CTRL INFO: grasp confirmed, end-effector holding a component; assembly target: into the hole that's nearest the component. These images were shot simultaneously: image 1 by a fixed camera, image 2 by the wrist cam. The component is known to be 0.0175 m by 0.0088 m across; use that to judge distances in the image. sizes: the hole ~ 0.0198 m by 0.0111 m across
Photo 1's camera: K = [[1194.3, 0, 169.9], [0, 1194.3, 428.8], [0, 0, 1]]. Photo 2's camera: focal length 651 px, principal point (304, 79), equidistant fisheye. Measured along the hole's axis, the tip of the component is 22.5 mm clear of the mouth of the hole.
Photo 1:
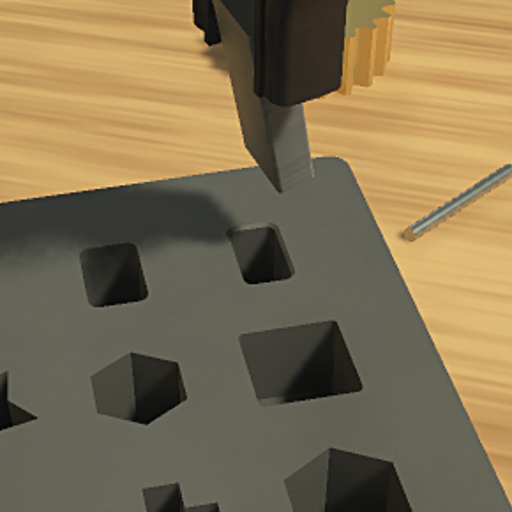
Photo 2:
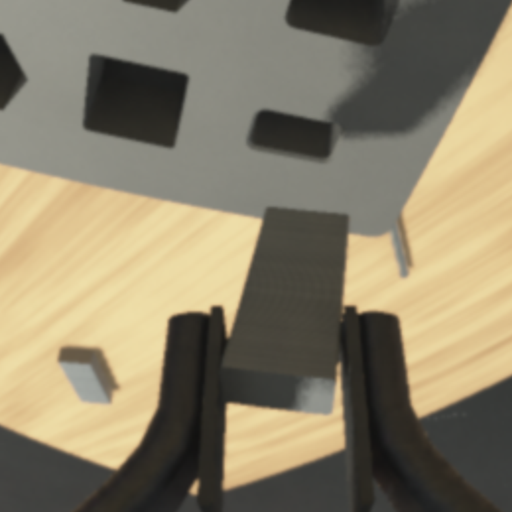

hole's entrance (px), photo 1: (259, 252)
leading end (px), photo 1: (278, 160)
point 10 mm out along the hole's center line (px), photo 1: (260, 217)
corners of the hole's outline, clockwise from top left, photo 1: (227, 229), (273, 222), (293, 276), (245, 283)
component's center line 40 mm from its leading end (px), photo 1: (252, 20)
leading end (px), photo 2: (306, 227)
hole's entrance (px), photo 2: (295, 137)
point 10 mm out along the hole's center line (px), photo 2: (296, 167)
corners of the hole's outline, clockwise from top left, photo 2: (258, 109), (344, 127), (329, 162), (247, 146)
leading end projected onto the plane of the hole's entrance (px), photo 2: (303, 155)
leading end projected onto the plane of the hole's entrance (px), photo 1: (276, 240)
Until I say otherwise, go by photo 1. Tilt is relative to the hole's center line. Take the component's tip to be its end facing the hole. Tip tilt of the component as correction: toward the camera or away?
As correction, the tip should be tilted 14° toward the camera.
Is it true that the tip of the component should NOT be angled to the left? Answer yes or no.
no
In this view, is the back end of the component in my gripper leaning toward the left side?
Yes
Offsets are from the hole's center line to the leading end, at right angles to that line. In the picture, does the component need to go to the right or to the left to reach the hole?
It needs to go to the left.
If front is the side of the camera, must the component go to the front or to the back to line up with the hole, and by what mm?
To the front, 4 mm.
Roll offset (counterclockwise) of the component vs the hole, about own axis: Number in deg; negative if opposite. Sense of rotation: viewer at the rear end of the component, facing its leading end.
14
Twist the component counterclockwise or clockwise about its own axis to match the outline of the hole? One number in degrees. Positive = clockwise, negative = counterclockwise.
14
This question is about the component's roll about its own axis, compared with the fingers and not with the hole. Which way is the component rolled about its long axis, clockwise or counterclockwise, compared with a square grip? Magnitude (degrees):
clockwise, 2°
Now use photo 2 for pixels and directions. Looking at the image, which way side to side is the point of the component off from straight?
Right
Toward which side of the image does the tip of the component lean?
Right
